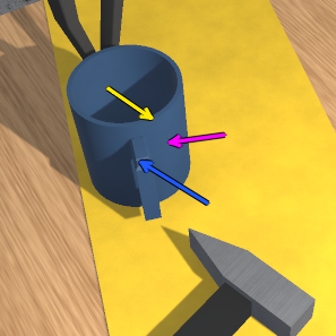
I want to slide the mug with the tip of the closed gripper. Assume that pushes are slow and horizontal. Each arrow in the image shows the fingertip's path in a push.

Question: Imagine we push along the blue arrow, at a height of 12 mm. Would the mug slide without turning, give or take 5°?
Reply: Yes.
